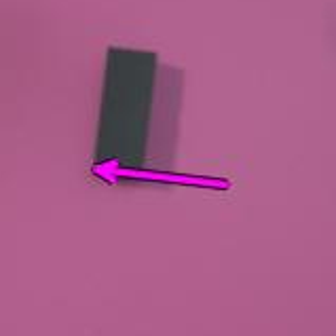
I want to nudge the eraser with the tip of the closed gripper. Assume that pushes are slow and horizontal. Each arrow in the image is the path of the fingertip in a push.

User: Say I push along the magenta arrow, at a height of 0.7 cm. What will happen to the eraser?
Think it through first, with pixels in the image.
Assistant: The push goes from [225, 184] to [97, 169].
In the image, it goes mostly left.
The center of mass is at [125, 114].
The push's line passes below the center of mass.
Pushing left, below the center of mass, turns it clockwise.
Answer: It slides, and turns clockwise by about 45° (seen from above).
